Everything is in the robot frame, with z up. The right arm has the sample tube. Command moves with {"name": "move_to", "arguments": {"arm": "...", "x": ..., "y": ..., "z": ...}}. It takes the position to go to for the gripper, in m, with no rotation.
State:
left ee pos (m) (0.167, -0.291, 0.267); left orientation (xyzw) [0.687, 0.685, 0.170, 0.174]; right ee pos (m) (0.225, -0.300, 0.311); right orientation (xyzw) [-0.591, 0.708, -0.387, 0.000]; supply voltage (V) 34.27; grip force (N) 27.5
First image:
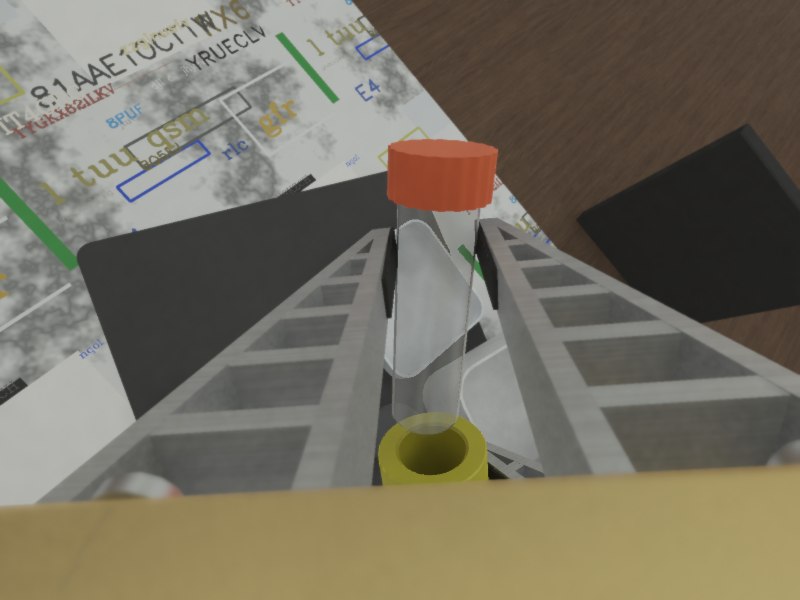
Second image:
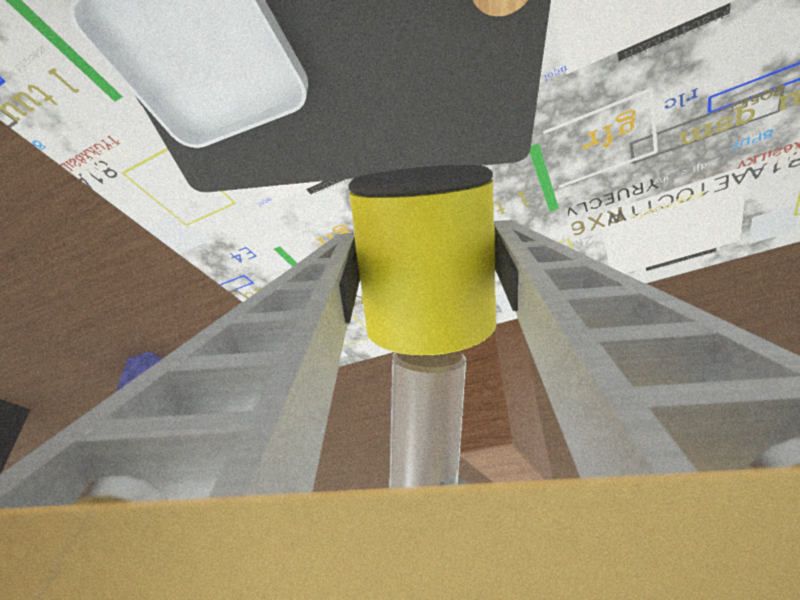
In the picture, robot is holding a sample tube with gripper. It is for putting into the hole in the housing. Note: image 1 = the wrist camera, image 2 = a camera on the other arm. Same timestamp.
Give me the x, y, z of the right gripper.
(0.225, -0.300, 0.311)
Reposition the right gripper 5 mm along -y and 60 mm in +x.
{"name": "move_to", "arguments": {"arm": "right", "x": 0.285, "y": -0.305, "z": 0.311}}
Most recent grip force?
27.5 N
